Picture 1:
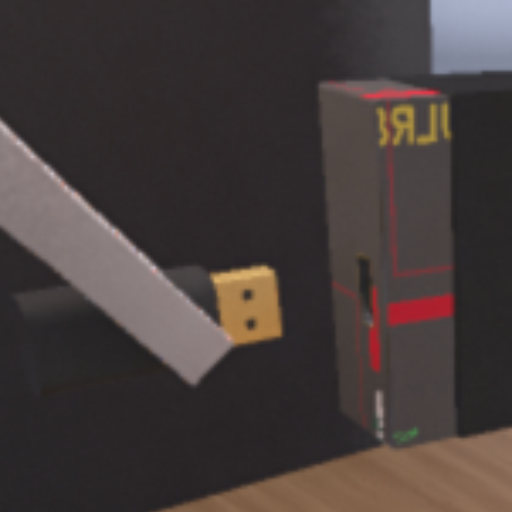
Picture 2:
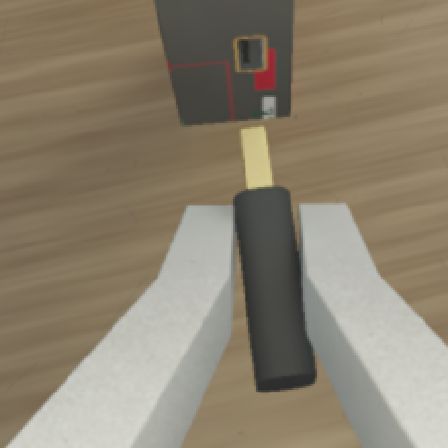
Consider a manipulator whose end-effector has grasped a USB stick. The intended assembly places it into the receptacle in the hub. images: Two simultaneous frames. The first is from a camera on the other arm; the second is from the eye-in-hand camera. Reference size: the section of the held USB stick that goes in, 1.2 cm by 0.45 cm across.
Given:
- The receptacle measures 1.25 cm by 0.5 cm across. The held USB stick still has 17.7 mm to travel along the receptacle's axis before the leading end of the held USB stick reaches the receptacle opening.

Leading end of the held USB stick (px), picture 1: (273, 301)
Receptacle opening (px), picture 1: (365, 290)
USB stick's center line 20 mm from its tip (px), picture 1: (166, 320)
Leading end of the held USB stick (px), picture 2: (252, 139)
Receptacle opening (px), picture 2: (250, 54)
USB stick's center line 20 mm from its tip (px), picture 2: (267, 244)
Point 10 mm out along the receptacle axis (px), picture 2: (255, 101)
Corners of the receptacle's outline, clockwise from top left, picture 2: (236, 39), (263, 37), (264, 69), (238, 71)
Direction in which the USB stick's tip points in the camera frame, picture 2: [-0.13, -0.91, 0.39]
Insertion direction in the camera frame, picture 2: [-0.09, -0.91, 0.41]
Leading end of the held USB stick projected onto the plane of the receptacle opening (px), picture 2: (244, 54)
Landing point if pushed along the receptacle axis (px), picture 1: (362, 288)
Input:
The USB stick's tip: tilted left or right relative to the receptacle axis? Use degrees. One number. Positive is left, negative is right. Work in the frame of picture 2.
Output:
2
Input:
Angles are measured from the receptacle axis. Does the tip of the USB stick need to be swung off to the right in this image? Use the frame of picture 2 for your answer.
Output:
Yes.
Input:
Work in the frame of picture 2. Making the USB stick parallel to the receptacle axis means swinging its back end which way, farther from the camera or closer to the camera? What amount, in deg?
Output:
1 degree closer
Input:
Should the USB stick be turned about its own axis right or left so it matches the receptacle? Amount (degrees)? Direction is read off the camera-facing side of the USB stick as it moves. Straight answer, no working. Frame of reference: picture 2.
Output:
0 degrees
